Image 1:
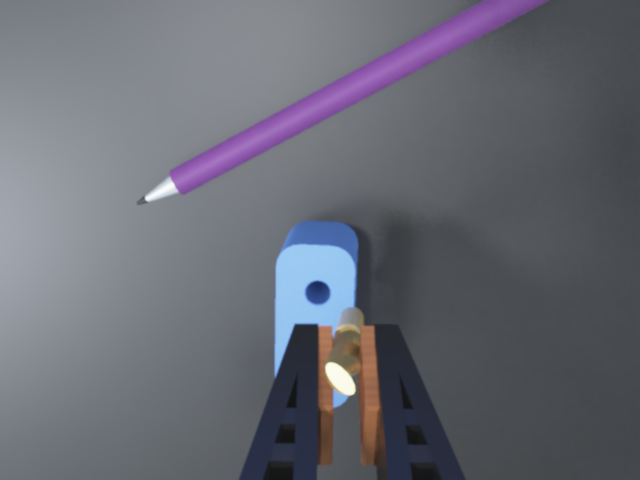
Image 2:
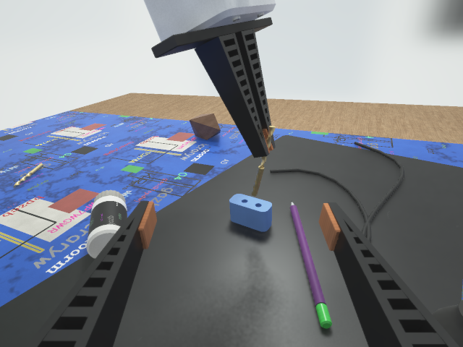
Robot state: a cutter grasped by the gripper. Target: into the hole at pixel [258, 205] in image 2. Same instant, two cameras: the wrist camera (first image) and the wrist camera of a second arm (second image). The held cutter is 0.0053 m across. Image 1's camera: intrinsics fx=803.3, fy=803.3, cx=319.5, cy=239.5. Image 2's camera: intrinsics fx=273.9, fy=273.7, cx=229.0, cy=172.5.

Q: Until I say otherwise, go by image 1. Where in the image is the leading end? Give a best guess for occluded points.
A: [351, 318]
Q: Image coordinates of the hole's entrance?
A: [317, 293]
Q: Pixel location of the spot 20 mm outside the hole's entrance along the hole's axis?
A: [310, 323]
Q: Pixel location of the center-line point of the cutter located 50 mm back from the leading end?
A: [344, 355]
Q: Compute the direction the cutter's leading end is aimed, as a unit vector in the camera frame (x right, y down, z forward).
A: [0.06, -0.02, 1.00]
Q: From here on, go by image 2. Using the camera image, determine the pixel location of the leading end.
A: [254, 194]
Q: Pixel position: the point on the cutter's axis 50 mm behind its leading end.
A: [266, 147]
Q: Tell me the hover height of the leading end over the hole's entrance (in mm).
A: 16 mm
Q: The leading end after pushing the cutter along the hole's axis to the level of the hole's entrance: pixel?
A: [254, 209]
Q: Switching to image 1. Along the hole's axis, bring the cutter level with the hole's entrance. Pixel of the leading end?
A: [354, 294]
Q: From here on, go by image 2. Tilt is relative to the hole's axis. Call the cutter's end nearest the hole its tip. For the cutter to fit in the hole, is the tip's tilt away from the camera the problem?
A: Yes
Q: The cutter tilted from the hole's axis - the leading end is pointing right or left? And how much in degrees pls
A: Left, 12°
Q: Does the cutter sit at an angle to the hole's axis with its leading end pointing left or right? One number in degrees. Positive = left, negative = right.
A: 12
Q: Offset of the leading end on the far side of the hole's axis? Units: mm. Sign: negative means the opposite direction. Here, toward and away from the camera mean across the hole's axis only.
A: -8
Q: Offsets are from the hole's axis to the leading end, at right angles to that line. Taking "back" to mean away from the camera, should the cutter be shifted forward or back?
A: back
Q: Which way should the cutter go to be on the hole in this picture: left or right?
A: right
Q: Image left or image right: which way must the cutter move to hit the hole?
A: Image right
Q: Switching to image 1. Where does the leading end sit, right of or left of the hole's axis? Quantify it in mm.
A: Right, 9 mm
